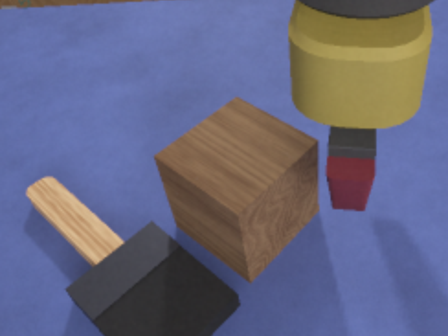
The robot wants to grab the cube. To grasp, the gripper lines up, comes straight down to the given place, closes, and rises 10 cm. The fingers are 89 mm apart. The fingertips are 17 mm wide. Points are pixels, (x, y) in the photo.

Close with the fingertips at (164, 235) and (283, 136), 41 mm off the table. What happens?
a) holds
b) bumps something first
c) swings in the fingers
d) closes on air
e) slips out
a
